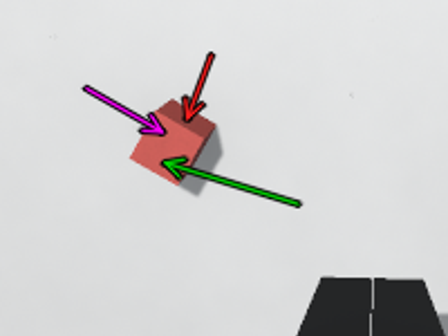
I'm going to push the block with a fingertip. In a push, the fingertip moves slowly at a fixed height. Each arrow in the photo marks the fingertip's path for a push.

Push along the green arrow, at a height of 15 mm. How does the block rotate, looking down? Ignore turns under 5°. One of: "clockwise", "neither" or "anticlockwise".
clockwise
